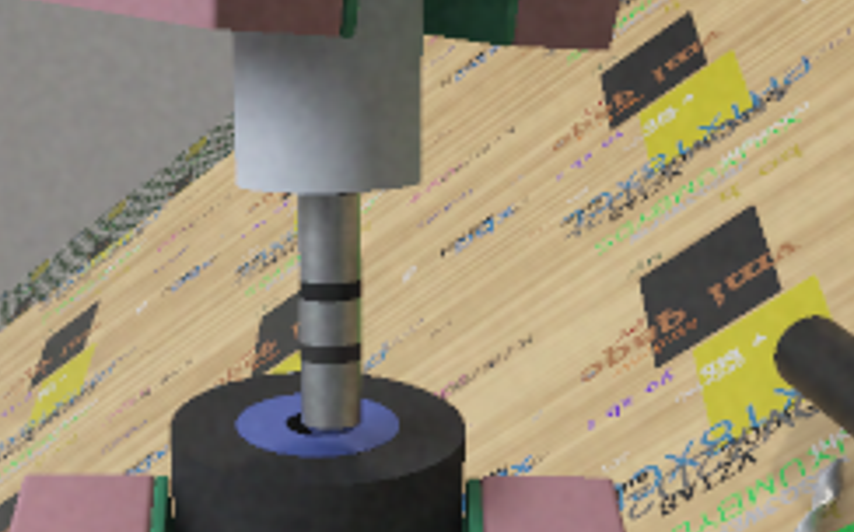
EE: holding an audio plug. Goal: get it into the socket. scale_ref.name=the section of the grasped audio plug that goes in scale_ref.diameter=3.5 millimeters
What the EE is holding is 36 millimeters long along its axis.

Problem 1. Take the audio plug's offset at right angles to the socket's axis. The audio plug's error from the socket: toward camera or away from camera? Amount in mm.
Toward camera, 3 mm.

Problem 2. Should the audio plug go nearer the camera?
No

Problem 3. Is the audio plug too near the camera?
Yes

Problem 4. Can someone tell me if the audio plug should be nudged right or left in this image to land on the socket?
It should be nudged left.

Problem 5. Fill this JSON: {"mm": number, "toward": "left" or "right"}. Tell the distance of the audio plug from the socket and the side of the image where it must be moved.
{"mm": 1, "toward": "left"}

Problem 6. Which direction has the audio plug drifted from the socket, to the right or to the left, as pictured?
It has drifted to the right.

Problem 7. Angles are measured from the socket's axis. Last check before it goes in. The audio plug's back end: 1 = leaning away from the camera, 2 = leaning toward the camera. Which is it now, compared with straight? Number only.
1

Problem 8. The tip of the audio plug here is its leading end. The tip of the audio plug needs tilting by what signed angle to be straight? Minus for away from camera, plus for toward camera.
-9°
